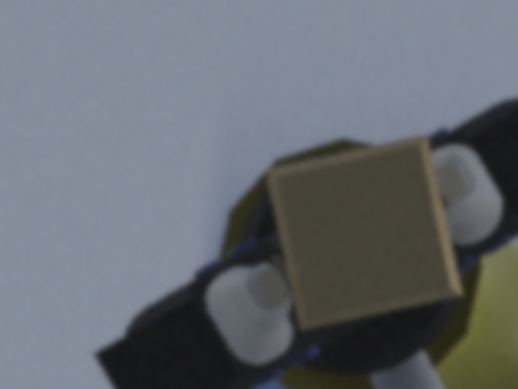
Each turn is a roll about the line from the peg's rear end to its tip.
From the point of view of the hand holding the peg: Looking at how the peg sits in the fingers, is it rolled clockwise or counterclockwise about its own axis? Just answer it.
counterclockwise
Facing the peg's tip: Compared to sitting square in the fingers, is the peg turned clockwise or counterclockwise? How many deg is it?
clockwise, 17.7°
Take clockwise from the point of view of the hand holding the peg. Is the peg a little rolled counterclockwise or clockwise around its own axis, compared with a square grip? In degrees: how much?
counterclockwise, 17.7°
